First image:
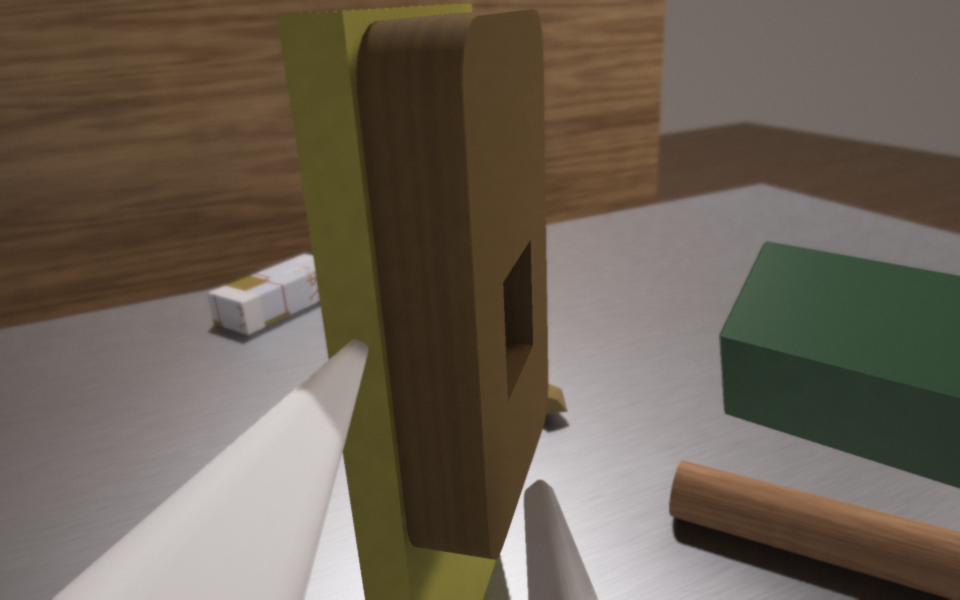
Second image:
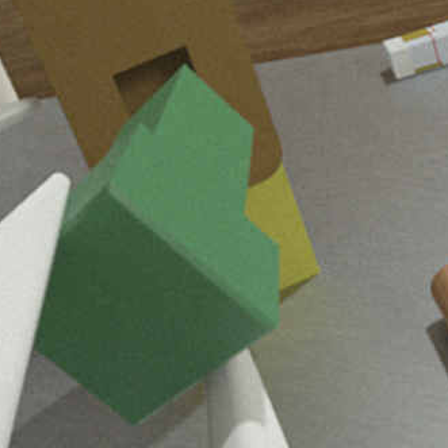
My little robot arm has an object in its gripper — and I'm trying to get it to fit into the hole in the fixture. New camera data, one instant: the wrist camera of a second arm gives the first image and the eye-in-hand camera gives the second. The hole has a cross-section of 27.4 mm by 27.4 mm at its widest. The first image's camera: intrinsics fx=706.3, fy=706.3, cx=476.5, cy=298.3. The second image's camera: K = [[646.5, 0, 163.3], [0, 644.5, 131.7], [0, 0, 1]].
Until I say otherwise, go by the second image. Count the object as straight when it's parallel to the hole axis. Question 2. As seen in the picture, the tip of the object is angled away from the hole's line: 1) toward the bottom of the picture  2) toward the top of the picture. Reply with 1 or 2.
2
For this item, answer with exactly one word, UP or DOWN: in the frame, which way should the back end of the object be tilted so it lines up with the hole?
UP
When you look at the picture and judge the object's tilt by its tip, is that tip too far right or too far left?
The tip is too far right.
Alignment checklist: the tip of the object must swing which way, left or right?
left
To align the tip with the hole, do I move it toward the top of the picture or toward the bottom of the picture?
Down
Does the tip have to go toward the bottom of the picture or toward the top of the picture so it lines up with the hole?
Down
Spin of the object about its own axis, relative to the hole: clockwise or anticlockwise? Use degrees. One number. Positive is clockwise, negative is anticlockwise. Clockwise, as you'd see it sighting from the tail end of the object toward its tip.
-26.9
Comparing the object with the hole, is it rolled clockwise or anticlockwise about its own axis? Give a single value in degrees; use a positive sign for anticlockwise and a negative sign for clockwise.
26.9
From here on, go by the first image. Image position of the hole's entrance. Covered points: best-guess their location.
[519, 317]
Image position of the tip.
[743, 328]
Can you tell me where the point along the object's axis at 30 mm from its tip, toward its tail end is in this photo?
[909, 370]
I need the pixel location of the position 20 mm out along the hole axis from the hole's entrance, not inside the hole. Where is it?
[610, 323]
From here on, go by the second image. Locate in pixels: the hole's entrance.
[163, 96]
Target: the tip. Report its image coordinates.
[187, 126]
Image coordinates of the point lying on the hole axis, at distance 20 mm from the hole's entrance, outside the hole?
[172, 108]
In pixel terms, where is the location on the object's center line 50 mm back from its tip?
[155, 221]
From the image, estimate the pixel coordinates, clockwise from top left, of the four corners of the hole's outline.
[111, 75], [185, 44], [212, 116], [141, 146]
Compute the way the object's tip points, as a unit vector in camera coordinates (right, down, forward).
[0.17, -0.41, 0.90]
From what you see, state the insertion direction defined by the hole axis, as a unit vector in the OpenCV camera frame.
[-0.15, -0.25, 0.96]
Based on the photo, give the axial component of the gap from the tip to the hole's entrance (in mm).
47 mm
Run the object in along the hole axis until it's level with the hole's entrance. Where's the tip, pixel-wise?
[162, 94]
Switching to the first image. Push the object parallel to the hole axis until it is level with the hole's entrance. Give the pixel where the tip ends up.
[519, 314]
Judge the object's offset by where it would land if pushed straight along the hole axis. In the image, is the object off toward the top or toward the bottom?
Top
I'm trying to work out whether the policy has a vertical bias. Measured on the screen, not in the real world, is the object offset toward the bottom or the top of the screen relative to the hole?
Top
